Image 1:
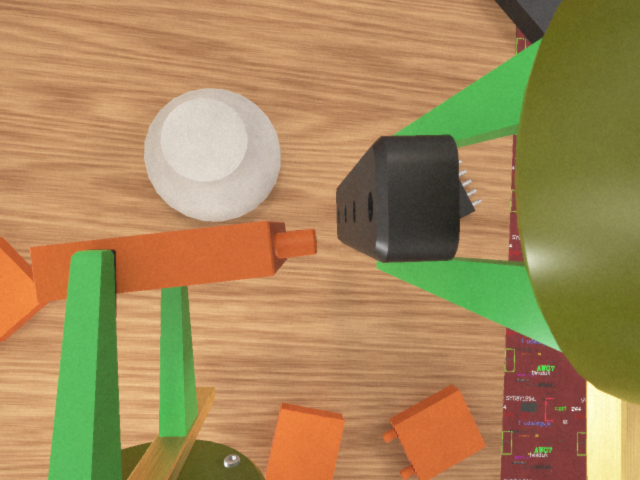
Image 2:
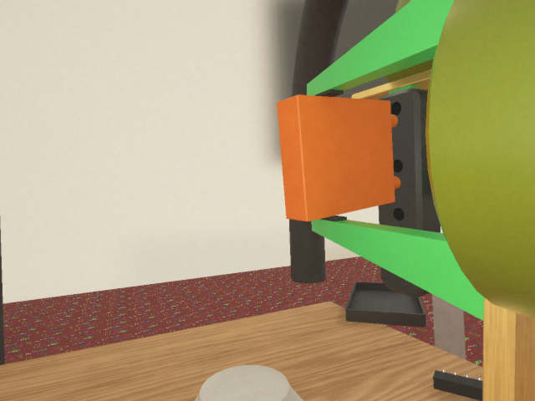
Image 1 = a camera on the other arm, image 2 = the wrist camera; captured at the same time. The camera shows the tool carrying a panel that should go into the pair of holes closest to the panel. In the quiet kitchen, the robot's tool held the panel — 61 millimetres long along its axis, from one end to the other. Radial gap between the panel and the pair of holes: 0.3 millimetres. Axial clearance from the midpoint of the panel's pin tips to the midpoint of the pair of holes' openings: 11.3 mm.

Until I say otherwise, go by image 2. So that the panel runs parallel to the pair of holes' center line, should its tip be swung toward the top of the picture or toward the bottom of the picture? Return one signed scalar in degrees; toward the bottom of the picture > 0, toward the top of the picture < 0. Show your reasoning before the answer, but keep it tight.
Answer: Tip at (394, 152)
50 mm back along its center line: (314, 158)
If it were straight, that would be at (307, 156)
The difference has a component of 2.6 px toward the bottom of the picture
At about 2.65 px/mm, that's 2.6 / 2.65 = 1.0 mm
Its back end leans asin(1.0 / 50) = 1° that way, so its tip points toward the top of the picture
Answer: +1
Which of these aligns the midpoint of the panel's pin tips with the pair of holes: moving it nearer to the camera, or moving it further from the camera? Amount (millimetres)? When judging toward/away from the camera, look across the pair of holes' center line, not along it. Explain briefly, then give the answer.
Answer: Image 2: tip at (394, 152), pair of holes at (396, 137)
Image 1: tip at (316, 239), pair of holes at (361, 209)
Let g be the gap along the axis, d the offset away from image 2's camera, and s the offset downward in image 2
s ≈ 6.8 mm
In image 2 it looks 0.6 mm out along the axis: 0.62 g + 0.78 d - 0.02 s = 0.6
In image 1 it looks 12.2 mm out along the axis: 0.99 g - 0.01 d + 0.14 s = 12.2
Solving: g = 11.3 mm, d = -8.0 mm
Answer: Further, 8.0 mm
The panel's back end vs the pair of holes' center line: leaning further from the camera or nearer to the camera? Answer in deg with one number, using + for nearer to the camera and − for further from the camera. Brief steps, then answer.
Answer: If it were straight, the panel would be seen about 39° from end-on
It's seen about 34° from end-on
Its back end leans 39 - 34 = 5° nearer to the camera, so its tip points further from the camera
Answer: +5
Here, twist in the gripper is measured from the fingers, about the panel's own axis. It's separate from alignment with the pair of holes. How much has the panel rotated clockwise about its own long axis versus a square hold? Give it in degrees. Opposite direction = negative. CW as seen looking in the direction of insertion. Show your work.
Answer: Across its tip, its midline runs from (392, 114) to (395, 188)
Square in the fingers, that would run from (392, 114) to (395, 188)
So it's rolled about 0°
Answer: 0
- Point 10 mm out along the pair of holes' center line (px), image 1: (321, 210)
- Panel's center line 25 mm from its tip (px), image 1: (224, 249)
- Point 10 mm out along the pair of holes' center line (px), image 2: (382, 137)
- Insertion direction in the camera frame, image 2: [0.86, -0.10, 0.49]
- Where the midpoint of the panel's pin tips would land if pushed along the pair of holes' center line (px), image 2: (410, 151)
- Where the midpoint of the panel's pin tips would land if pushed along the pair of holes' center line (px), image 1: (357, 238)
